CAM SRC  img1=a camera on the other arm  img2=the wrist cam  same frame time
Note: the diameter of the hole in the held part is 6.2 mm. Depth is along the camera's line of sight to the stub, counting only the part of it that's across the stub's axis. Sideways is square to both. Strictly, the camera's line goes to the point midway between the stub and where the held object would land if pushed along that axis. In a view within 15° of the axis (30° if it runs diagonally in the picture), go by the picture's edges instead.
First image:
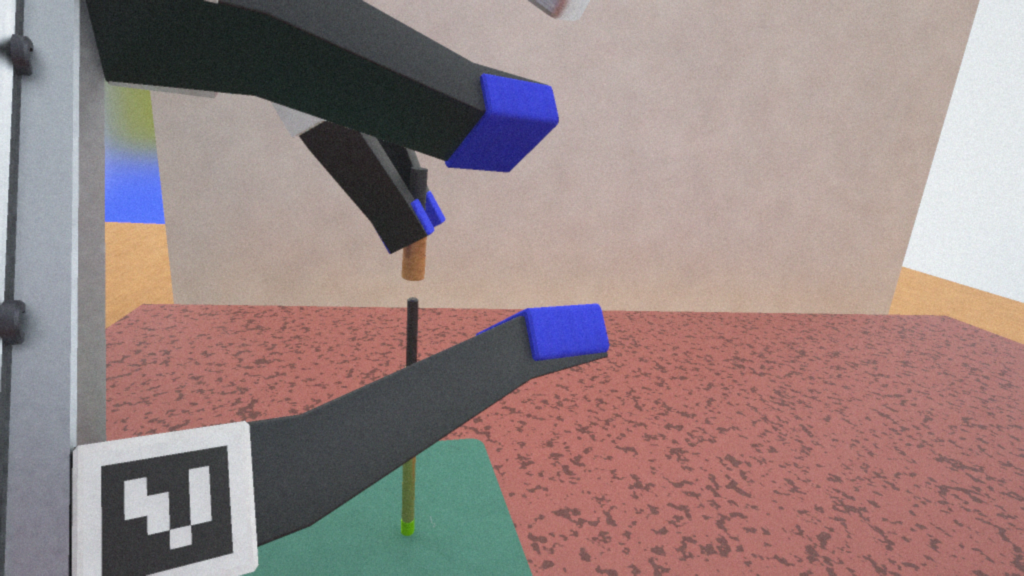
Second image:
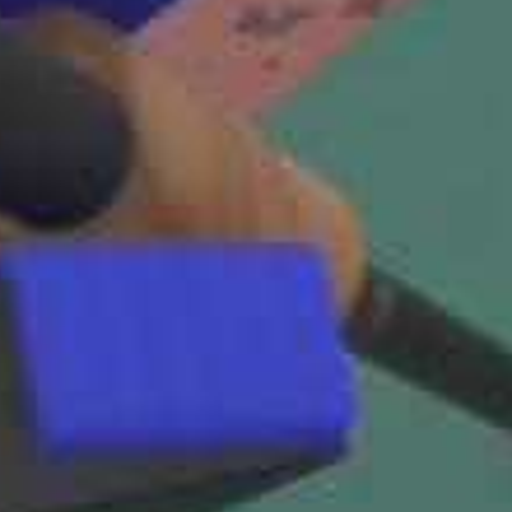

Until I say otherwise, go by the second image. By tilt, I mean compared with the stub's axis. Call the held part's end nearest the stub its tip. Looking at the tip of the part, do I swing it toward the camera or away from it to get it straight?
Toward
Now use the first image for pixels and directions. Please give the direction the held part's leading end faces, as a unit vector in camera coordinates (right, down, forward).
[-0.12, 0.93, 0.34]
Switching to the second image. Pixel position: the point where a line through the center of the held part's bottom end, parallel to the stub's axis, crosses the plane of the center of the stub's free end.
(343, 304)
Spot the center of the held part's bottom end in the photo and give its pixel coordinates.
(273, 266)
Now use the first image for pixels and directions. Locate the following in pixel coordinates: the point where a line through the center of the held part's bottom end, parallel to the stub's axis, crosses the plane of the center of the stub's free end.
(412, 298)
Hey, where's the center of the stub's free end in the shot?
(412, 298)
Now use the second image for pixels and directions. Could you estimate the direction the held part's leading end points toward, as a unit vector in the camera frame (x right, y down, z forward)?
[0.45, 0.13, 0.88]
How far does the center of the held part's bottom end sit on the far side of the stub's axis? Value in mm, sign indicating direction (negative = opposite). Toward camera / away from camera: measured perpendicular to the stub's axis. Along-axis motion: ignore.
0.1
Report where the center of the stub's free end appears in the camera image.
(346, 302)
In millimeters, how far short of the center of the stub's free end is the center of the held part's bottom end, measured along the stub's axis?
11.1 mm
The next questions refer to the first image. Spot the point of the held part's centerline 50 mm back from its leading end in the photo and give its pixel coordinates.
(418, 177)
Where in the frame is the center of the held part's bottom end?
(412, 277)
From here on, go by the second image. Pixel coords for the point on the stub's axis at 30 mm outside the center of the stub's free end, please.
(131, 184)
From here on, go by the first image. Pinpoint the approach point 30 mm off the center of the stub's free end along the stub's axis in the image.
(414, 240)
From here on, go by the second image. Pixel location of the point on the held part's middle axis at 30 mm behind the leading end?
(54, 149)
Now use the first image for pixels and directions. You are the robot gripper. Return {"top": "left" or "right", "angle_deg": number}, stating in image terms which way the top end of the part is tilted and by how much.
{"top": "right", "angle_deg": 2}
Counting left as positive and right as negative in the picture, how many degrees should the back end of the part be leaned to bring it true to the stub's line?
2°
